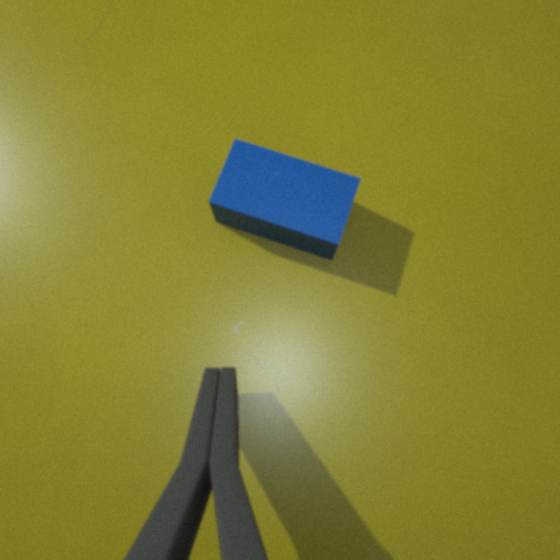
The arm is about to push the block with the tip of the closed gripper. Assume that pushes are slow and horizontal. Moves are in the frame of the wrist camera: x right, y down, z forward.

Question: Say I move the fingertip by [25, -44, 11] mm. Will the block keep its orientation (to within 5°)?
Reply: No.

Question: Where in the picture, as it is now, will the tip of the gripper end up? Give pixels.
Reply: [309, 228]
